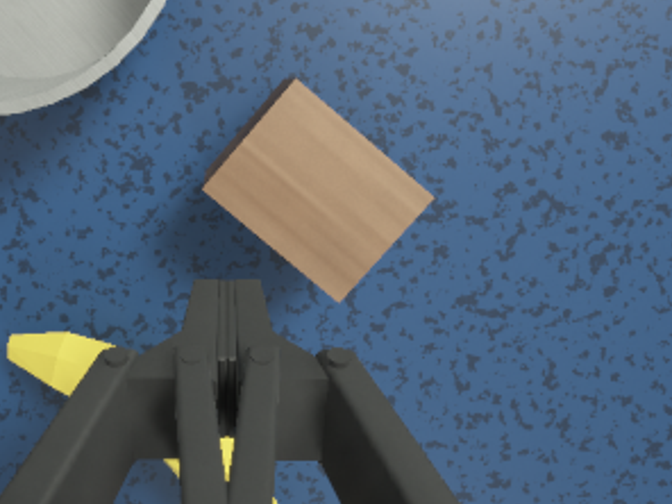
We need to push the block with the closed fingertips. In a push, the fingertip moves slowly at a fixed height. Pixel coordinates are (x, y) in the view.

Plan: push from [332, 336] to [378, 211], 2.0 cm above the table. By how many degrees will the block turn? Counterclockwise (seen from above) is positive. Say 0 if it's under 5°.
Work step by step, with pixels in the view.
In the view, it goes mostly up.
The center of mass is at [309, 182].
The push's line passes right of the center of mass.
Pushing up, right of the center of mass, turns it counterclockwise.
Answer: 36
